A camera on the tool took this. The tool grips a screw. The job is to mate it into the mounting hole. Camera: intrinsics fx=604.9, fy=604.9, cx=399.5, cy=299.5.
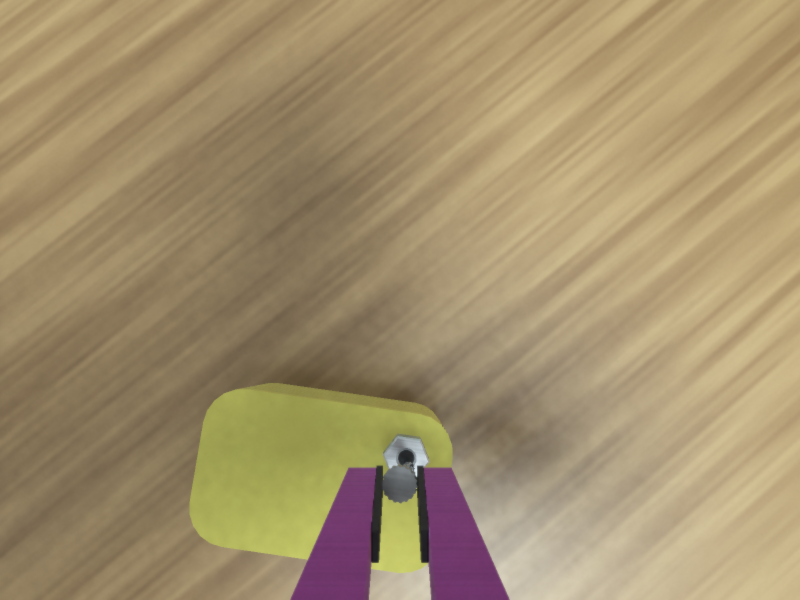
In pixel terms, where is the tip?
(408, 468)
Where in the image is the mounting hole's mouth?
(406, 458)
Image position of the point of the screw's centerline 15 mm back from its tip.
(402, 478)
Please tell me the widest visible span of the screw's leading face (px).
13
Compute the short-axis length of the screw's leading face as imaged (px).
13
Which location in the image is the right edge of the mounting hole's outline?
(414, 458)
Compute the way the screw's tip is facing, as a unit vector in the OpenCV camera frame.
[0.10, 0.12, 0.99]
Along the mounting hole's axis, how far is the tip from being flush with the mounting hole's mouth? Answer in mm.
Hard to tell when looking along the axis: probably 0 to 16 mm. A side view would settle it.
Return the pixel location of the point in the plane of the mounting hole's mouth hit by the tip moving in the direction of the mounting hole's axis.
(408, 463)
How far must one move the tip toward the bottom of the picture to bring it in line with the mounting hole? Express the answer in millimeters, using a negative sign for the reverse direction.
-1.1
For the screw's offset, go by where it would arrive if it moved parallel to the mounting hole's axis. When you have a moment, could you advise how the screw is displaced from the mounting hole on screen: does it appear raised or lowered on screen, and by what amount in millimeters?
Lowered, 1.1 mm
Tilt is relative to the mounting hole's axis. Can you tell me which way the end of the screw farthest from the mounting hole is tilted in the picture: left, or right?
Left
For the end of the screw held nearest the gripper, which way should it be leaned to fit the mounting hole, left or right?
right
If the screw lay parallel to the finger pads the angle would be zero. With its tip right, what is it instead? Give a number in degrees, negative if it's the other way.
6
